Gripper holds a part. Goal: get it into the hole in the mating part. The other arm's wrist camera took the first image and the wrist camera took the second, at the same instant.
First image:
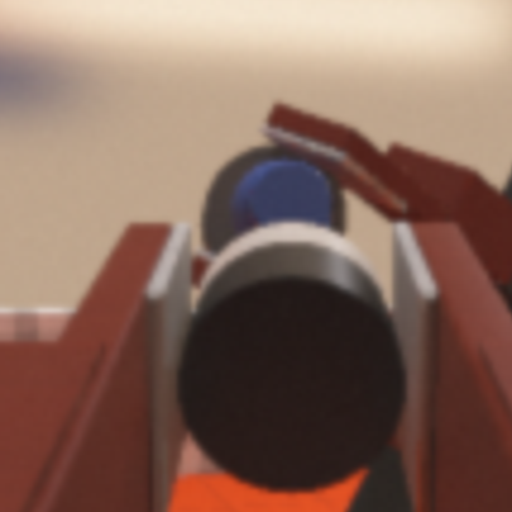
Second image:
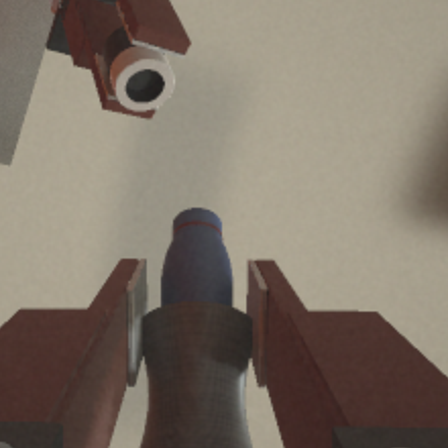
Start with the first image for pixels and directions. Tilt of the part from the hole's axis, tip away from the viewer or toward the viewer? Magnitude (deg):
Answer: toward, 17°
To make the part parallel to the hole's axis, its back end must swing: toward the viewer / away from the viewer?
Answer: toward
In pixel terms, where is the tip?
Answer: (291, 202)
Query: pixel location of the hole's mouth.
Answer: (291, 315)
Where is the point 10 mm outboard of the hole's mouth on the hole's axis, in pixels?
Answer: (291, 292)
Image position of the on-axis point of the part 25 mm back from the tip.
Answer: (280, 211)
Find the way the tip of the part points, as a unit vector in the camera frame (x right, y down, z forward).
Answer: [0.09, -0.15, -0.98]
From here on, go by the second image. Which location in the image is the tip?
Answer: (197, 223)
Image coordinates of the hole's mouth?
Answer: (145, 86)
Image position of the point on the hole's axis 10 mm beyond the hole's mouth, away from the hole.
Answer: (151, 103)
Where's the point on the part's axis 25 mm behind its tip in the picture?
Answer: (196, 294)
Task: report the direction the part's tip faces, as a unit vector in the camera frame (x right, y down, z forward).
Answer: [0.02, -0.77, 0.64]
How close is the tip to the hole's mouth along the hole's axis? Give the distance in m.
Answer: 0.0676 m
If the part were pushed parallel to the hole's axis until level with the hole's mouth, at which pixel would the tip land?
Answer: (145, 86)
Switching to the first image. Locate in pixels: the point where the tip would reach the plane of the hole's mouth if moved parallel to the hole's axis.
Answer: (291, 315)
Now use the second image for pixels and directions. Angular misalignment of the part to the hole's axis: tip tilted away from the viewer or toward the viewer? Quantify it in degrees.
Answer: away, 7°
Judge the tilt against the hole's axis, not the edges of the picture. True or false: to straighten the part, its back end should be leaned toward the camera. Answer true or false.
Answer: false
